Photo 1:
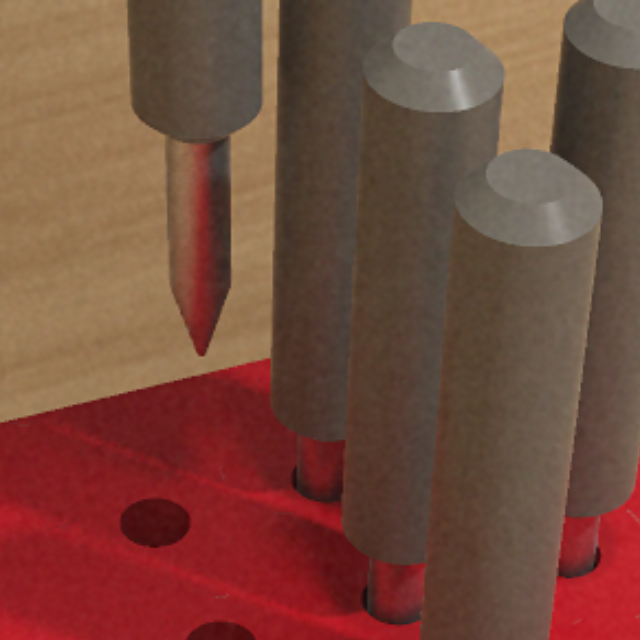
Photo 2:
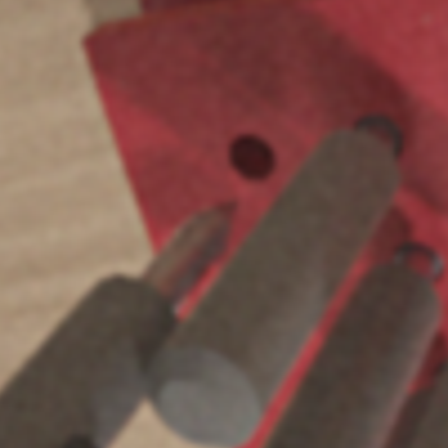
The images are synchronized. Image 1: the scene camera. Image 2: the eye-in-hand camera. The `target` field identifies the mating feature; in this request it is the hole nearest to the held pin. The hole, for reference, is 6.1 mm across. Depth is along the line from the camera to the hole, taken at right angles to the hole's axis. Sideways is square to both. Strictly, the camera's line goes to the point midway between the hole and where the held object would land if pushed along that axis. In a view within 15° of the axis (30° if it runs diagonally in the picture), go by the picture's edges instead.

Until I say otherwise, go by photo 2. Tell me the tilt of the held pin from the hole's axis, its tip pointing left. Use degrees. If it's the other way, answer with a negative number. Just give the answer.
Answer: -1
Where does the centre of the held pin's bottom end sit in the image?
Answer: (234,202)
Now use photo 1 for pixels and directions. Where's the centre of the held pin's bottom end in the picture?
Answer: (201,353)
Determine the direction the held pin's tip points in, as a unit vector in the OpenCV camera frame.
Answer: [-0.05, 0.70, 0.71]
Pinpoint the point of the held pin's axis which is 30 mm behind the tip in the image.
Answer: (196,50)
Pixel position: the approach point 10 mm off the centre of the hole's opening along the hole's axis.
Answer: (153,436)
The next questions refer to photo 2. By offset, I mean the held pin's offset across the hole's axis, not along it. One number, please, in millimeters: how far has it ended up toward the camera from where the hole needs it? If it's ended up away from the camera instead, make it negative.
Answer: +5 mm
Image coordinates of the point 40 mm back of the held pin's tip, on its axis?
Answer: (64,408)
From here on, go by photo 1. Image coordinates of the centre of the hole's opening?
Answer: (155,522)
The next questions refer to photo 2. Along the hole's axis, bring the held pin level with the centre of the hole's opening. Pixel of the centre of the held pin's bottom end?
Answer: (285,139)
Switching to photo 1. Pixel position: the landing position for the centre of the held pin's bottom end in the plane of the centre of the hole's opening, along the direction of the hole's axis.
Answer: (201,497)
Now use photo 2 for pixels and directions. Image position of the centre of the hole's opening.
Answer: (251,158)
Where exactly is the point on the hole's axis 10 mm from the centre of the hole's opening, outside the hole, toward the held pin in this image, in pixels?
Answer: (220,195)
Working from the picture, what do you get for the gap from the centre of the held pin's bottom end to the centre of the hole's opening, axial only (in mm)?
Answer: 16 mm
